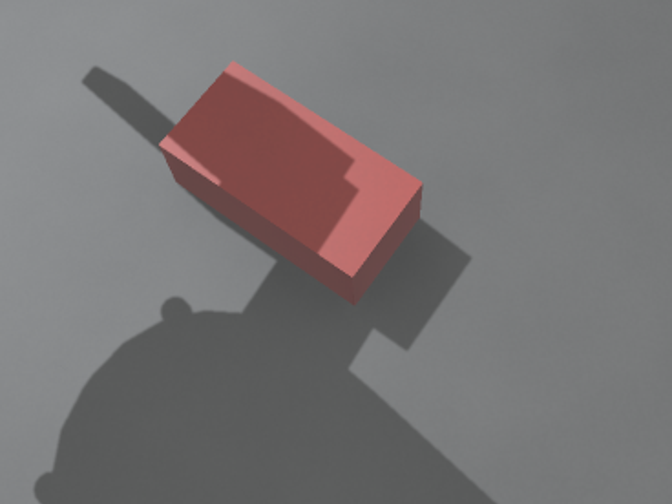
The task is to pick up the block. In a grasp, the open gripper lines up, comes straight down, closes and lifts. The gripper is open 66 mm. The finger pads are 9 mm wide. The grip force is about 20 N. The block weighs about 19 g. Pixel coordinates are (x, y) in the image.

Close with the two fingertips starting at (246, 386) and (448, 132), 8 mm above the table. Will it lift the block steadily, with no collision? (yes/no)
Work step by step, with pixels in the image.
Way in: clear.
The fingers overlap it by 11 mm from their tips.
Width at the pads: 23 mm
Once gripped, the pads press on it head-on.
Weight: about 19 g
Center of mass: (293, 182), 19 mm horizontally from the middle of where it's gripped
The pads can hold that.
Answer: yes
